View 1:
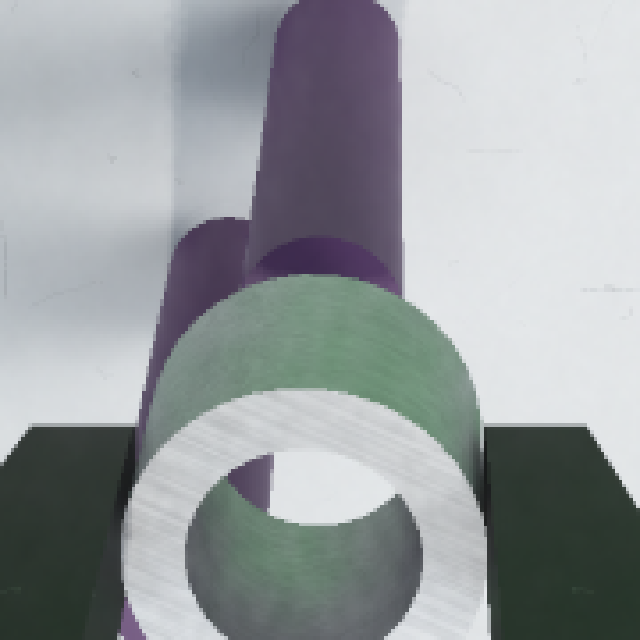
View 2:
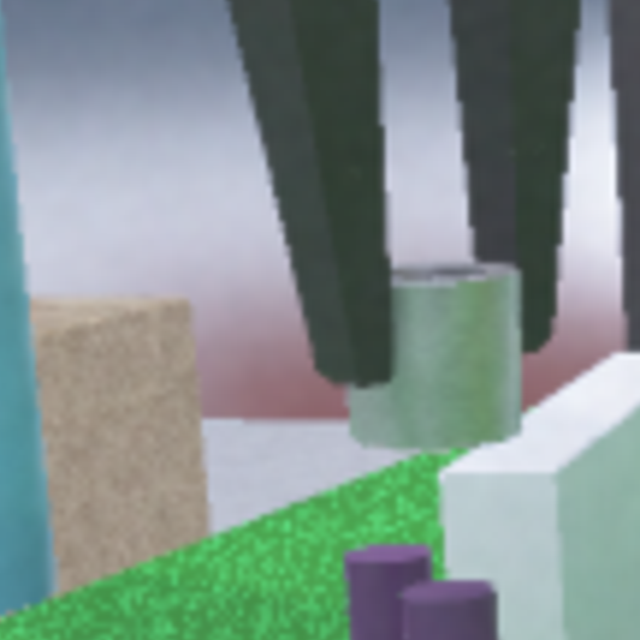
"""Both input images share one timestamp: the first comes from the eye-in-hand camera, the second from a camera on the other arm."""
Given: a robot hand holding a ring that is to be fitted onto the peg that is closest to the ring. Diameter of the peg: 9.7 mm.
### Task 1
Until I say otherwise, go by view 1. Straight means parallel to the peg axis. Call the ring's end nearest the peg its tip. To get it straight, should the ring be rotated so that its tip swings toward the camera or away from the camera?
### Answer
Toward the camera
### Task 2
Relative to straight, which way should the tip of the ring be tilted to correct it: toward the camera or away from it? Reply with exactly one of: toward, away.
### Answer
toward
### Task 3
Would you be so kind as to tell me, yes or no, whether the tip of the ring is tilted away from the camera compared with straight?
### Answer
Yes
